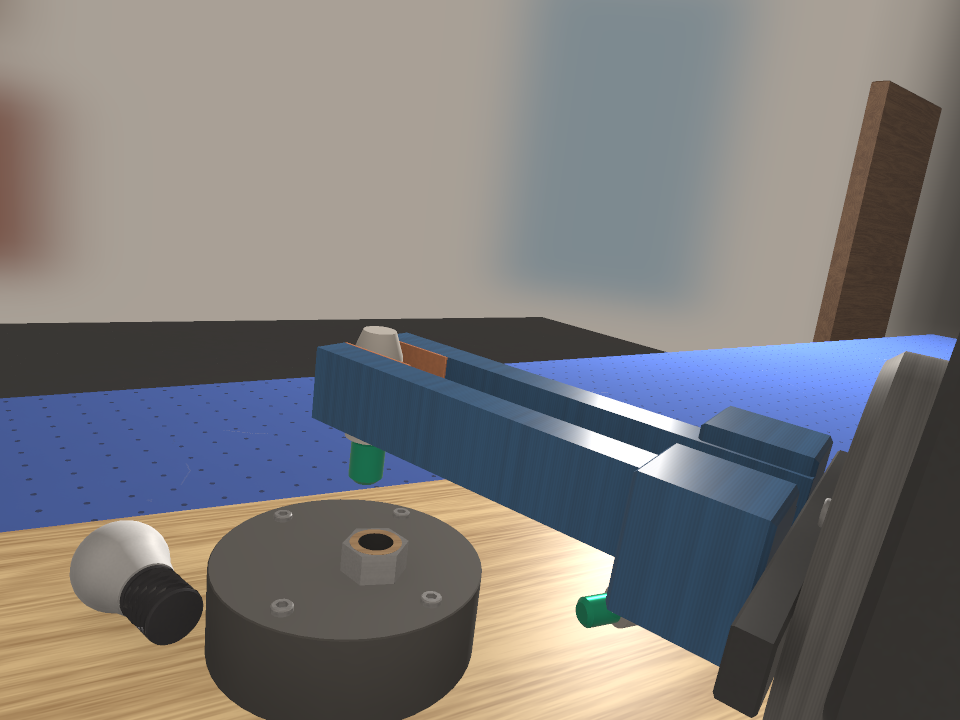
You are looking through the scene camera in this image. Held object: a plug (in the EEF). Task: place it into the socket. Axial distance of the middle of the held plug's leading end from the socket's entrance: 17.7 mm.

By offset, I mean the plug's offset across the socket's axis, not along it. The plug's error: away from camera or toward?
Away from the camera.

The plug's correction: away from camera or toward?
Toward the camera.

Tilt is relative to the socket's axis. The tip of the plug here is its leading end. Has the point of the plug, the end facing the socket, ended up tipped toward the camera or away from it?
Away from it

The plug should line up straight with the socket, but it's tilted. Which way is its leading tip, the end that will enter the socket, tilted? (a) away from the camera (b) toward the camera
a

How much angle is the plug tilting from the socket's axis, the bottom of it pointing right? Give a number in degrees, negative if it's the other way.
-1

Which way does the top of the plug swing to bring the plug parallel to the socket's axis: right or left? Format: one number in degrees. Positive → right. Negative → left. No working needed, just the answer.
-1

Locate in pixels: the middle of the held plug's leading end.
[365, 479]

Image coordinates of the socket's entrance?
[375, 541]

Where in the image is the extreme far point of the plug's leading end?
[365, 474]

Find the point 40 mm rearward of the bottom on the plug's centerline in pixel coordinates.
[378, 348]

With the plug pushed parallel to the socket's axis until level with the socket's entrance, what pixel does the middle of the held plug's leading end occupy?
[360, 535]
